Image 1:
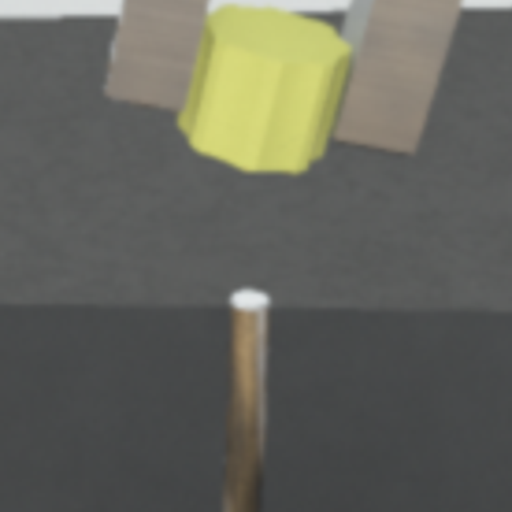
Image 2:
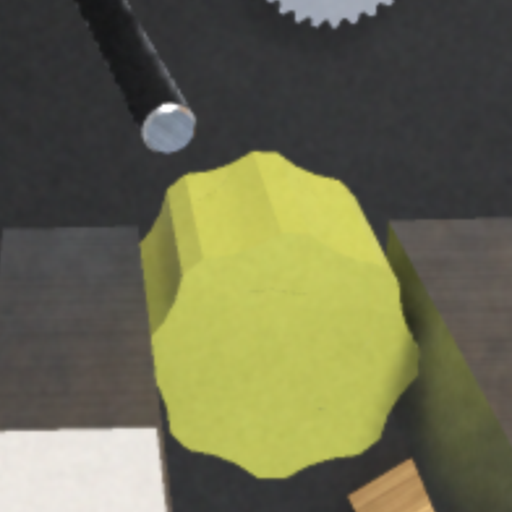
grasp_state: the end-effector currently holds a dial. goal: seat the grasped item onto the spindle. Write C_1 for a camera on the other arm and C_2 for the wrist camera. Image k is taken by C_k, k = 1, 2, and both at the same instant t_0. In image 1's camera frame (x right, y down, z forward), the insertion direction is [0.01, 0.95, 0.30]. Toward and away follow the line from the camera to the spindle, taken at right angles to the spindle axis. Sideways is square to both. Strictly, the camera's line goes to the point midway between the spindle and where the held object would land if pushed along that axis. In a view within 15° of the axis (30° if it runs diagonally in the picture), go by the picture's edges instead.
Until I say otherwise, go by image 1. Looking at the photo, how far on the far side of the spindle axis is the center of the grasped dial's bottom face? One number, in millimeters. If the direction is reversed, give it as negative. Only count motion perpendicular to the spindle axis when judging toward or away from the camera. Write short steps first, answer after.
Image 1: leading end at [249, 138], spindle at [250, 298]
Image 2: leading end at [254, 262], spindle at [170, 131]
Let g be the gap along the axis, d the offset away from image 1's camera, and s the offset to the right in image 1
s ≈ -1.2 mm
In image 1 it looks 28.5 mm out along the axis: 0.91 g + 0.41 d = 28.5
In image 2 it looks 1.2 mm across the axis (right is positive): -0.5 d - 0.87 s = 1.2
Solving: g = 31.5 mm, d = -0.3 mm
So: -0.3

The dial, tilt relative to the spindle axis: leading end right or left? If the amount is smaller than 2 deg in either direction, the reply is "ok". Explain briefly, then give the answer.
Leading end at [249, 138]
20 mm back along its center line: [275, 36]
If it were straight, that would be at [252, 30]
The difference has a component of 22.3 px right
At about 5.81 px/mm, that's 22.3 / 5.81 = 3.8 mm
Its back end leans asin(3.8 / 20) = 11° that way, so its leading end points left
So: Left

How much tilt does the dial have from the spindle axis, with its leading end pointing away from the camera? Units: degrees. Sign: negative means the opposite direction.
+7

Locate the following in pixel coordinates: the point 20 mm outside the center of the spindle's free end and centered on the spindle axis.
[253, 198]

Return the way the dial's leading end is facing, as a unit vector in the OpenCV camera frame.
[-0.15, 0.89, 0.44]

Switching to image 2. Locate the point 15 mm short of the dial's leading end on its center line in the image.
[274, 329]

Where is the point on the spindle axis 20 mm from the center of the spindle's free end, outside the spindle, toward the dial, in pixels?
[213, 211]

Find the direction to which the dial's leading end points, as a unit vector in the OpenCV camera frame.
[-0.02, -0.29, 0.96]

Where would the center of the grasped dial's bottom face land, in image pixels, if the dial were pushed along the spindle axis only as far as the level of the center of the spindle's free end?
[179, 129]

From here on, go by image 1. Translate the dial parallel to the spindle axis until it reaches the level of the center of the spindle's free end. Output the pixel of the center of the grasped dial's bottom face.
[243, 298]

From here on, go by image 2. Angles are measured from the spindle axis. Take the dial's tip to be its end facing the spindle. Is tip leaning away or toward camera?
away

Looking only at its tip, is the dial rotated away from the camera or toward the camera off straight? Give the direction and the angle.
Away from the camera, 12°
